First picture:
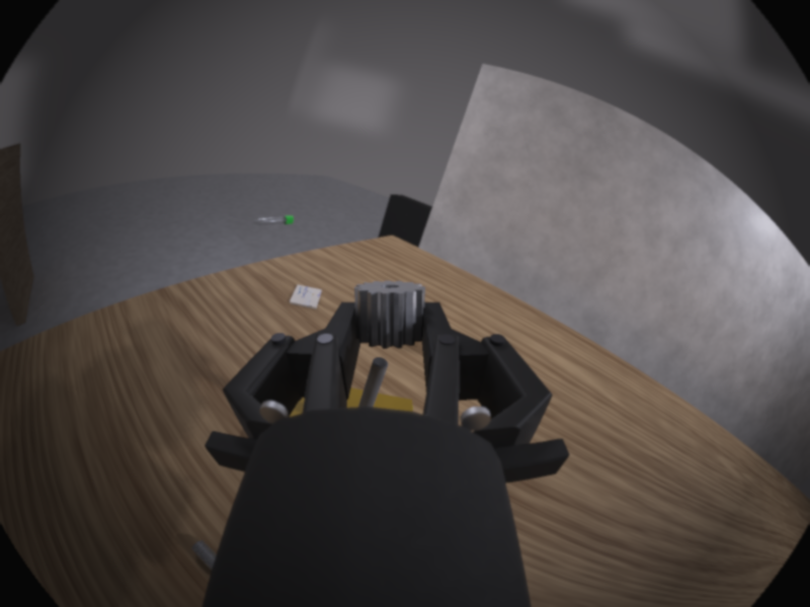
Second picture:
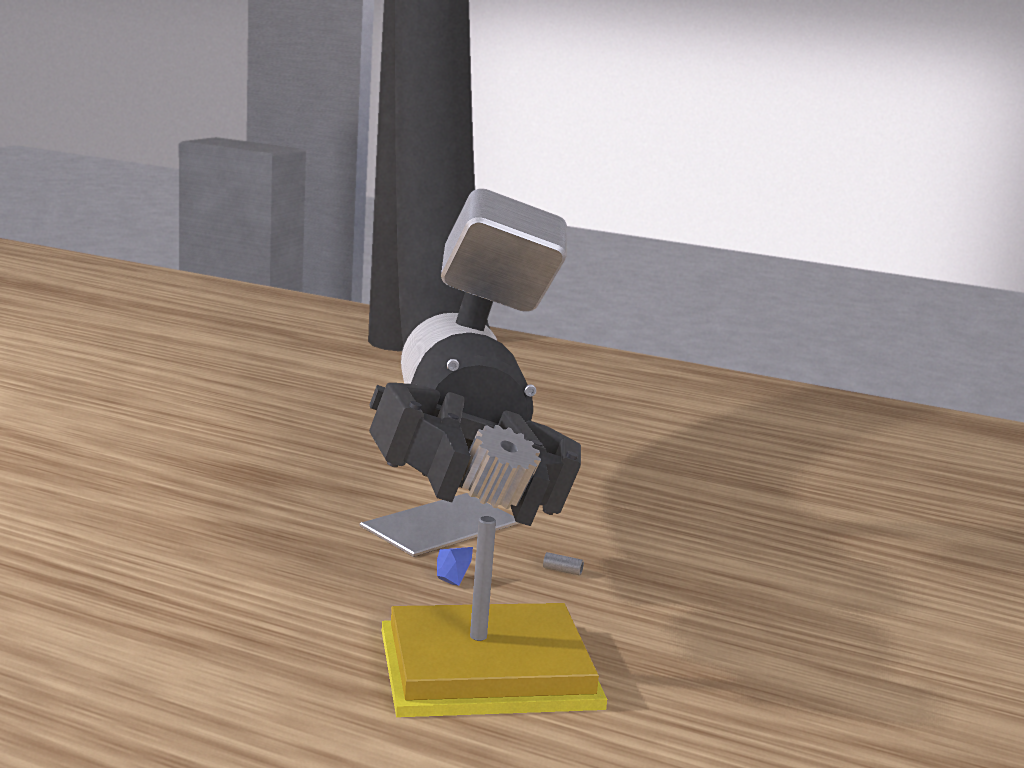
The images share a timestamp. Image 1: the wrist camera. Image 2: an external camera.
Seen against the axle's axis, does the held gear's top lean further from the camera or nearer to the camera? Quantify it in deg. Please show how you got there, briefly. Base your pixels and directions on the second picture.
Bottom at (489, 486)
10 mm back along its center line: (499, 465)
If it were straight, that would be at (491, 460)
The difference has a component of 2.1 px nearer to the camera
At about 0.99 px/mm, that's 2.1 / 0.99 = 2.1 mm
Its top leans asin(2.1 / 10) = 12° that way, so its bottom points further from the camera
Answer: 12° nearer

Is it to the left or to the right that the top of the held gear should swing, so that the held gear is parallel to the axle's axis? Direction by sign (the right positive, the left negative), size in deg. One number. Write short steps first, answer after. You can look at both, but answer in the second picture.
Bottom at (489, 486)
10 mm back along its center line: (499, 465)
If it were straight, that would be at (491, 460)
The difference has a component of 8.4 px to the right
At about 2.75 px/mm, that's 8.4 / 2.75 = 3.1 mm
Its top leans asin(3.1 / 10) = 18° that way, so its bottom points to the left
Answer: -18
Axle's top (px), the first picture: (380, 361)
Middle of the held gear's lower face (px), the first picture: (389, 336)
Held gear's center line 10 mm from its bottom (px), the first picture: (389, 310)
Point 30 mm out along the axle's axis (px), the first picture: (402, 297)
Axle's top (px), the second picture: (487, 519)
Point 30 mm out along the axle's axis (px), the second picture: (493, 443)
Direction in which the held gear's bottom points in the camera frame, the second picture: [-0.37, 0.80, 0.48]
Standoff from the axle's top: 13.1 mm
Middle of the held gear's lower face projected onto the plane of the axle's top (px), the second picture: (487, 519)
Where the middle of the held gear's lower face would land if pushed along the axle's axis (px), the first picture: (381, 361)
